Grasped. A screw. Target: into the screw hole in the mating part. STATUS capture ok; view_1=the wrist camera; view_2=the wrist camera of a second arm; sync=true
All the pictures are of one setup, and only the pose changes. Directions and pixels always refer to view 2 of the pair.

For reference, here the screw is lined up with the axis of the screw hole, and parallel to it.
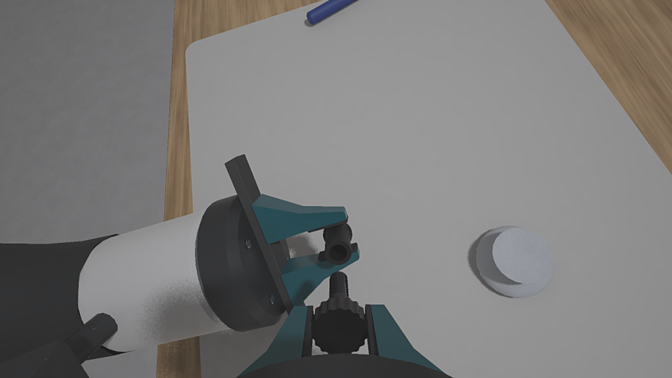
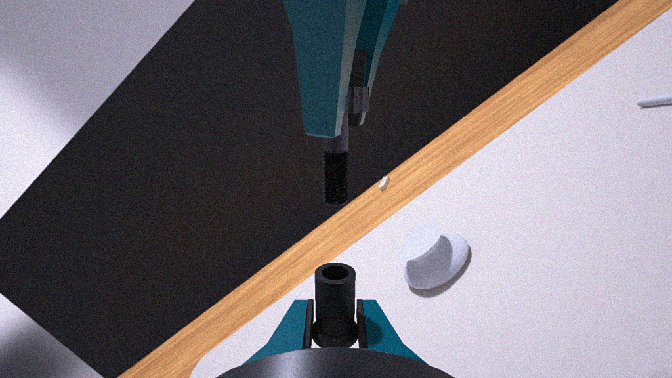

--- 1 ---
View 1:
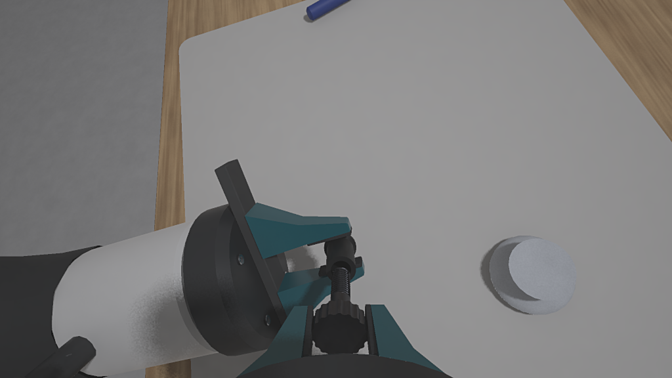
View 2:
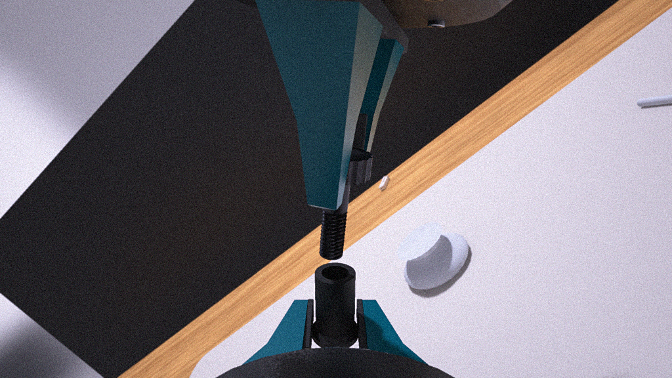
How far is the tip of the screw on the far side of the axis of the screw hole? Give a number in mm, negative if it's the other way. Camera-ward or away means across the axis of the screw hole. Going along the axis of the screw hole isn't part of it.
0

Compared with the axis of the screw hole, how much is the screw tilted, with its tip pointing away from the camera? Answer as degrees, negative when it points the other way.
3.7
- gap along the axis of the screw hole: 7 mm

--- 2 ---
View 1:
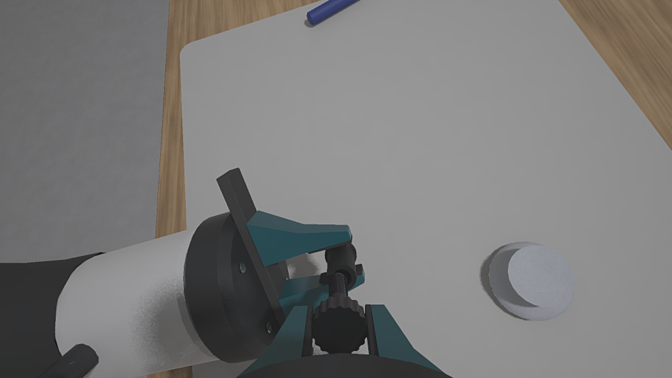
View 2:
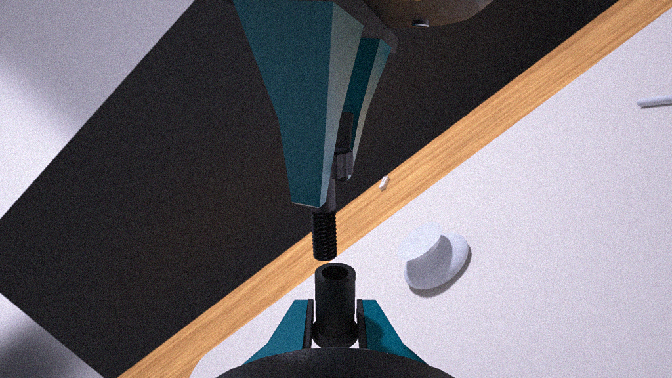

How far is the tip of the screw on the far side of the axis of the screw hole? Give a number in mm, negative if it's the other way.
-1

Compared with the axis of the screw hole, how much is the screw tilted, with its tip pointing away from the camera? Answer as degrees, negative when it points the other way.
-1.2
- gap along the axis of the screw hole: 7 mm

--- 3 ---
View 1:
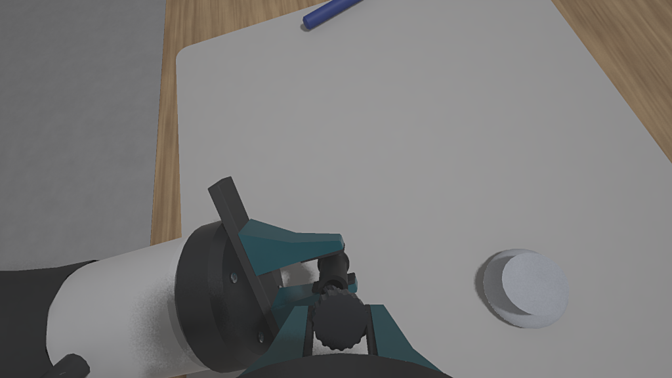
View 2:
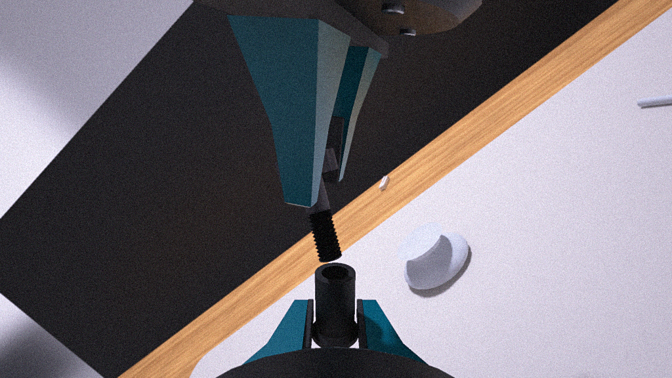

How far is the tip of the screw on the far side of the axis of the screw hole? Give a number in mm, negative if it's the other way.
-1

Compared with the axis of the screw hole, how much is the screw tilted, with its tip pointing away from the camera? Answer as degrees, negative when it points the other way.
-12.6
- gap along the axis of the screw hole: 6 mm

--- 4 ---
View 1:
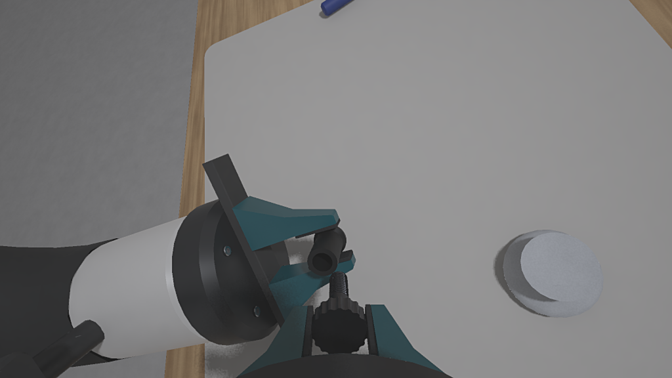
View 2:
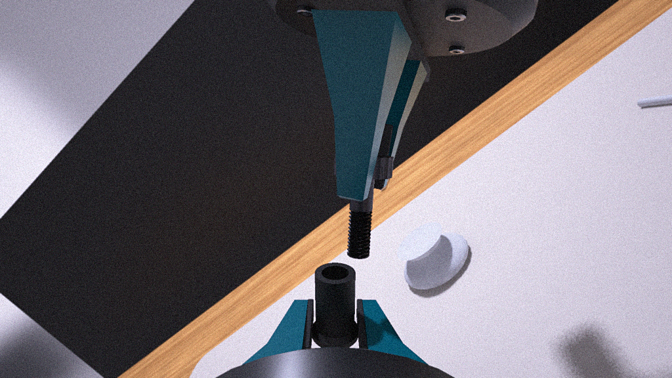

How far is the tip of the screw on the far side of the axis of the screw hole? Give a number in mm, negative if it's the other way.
5

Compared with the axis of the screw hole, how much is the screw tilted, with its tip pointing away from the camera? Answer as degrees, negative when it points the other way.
-7.4
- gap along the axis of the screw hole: 4 mm

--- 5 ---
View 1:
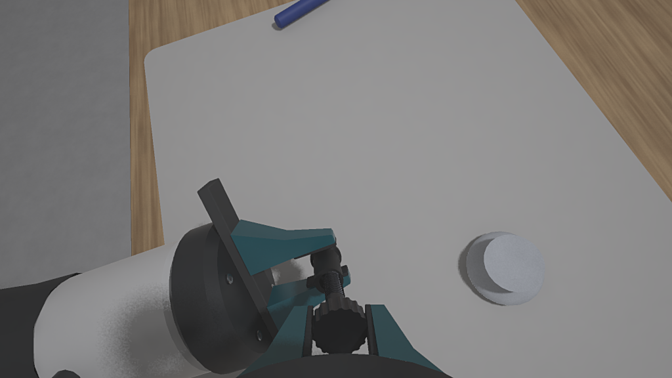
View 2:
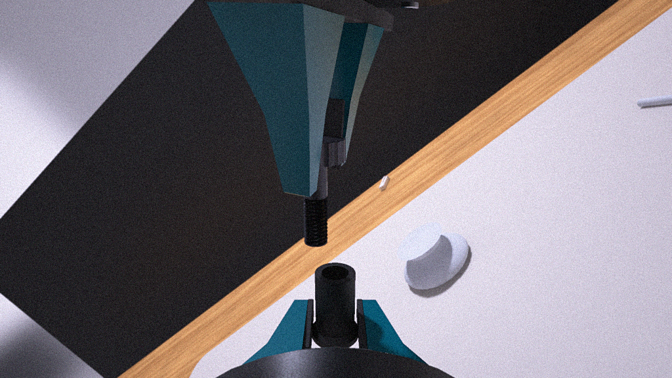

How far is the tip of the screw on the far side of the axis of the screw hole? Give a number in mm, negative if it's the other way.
3

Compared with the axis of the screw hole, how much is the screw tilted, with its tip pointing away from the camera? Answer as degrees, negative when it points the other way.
0.0
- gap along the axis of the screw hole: 10 mm
